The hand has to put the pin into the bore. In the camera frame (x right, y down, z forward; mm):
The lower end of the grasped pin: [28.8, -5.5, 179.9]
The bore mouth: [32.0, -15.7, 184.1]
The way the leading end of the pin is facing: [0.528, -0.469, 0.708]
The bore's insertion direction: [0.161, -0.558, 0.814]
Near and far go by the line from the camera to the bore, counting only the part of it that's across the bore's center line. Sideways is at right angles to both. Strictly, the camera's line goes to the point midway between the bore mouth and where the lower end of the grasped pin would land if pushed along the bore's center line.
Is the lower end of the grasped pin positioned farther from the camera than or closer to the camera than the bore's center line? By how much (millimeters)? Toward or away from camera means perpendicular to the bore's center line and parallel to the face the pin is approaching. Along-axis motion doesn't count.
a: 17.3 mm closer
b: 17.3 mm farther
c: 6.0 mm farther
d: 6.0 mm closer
c
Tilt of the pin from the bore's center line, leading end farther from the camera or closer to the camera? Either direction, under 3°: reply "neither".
neither
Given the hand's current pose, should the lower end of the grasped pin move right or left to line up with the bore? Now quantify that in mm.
right, 2.0 mm
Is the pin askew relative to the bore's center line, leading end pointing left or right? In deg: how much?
right, 23°
